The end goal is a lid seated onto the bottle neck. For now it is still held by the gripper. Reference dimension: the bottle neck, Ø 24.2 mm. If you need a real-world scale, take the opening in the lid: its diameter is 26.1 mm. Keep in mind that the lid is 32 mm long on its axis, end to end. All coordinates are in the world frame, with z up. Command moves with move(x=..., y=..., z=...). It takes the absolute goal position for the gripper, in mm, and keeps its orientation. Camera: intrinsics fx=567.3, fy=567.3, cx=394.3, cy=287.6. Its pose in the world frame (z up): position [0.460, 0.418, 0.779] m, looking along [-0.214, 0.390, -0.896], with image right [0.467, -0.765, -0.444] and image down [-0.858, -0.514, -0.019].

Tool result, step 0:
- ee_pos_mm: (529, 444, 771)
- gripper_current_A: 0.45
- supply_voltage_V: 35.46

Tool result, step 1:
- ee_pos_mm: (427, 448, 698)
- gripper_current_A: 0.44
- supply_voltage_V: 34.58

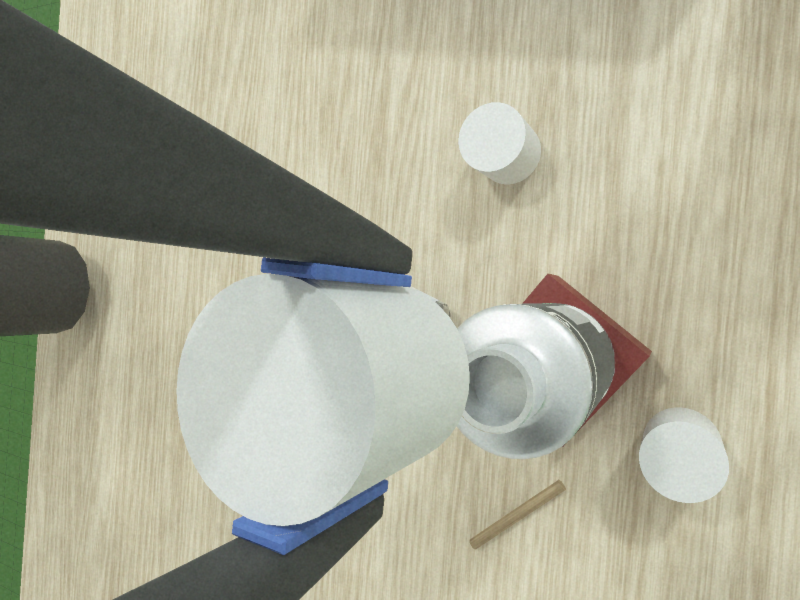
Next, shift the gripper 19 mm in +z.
move(x=427, y=448, z=717)

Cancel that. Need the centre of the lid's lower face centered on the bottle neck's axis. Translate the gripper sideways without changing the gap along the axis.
move(x=415, y=443, z=698)

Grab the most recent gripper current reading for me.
0.44 A
